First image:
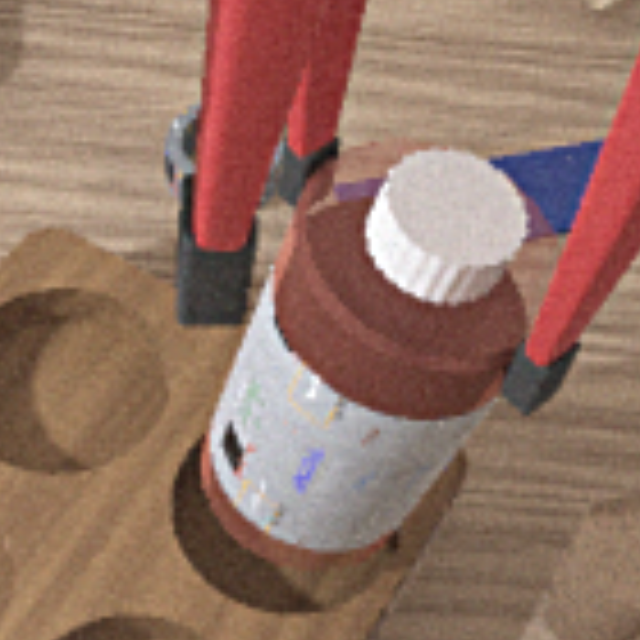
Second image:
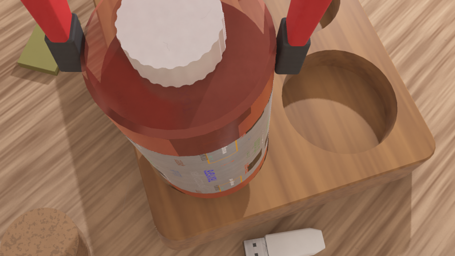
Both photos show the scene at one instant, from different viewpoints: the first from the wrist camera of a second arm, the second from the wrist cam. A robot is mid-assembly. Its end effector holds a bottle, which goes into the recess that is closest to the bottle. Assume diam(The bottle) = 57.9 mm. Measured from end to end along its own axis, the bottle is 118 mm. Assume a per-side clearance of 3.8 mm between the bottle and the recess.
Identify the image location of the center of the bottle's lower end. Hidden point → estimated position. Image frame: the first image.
(302, 477)

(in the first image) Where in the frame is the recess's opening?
(287, 505)

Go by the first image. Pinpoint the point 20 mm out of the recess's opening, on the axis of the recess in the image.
(293, 471)

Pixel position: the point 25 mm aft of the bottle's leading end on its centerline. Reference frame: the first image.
(327, 434)

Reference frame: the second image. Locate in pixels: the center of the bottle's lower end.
(210, 141)

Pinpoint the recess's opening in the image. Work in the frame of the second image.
(207, 137)

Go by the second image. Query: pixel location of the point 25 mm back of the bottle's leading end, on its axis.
(205, 126)

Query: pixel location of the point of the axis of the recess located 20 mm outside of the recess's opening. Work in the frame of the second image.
(208, 121)

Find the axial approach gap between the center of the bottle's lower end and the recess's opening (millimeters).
8

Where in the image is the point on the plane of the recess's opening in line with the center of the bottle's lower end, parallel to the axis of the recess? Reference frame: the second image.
(209, 147)

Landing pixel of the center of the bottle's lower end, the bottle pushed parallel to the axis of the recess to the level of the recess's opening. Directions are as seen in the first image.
(299, 490)

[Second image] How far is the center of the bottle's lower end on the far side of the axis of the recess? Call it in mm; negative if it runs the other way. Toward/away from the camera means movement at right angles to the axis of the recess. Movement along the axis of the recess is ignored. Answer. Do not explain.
-6

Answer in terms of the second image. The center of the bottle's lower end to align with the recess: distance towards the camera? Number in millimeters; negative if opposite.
-6

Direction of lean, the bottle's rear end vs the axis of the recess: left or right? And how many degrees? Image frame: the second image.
7 degrees left

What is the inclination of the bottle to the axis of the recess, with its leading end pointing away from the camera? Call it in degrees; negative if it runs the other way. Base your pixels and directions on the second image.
6

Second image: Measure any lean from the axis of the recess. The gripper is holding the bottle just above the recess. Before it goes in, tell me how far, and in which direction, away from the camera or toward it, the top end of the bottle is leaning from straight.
6 degrees, toward the camera

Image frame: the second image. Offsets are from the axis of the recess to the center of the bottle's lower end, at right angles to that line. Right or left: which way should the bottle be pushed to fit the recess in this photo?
It should be pushed to the left.

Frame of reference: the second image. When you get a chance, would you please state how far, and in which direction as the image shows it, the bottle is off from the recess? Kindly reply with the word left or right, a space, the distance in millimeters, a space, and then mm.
right 2 mm

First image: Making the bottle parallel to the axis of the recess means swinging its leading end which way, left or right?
right

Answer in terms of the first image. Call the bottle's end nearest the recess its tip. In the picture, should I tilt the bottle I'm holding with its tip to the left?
No
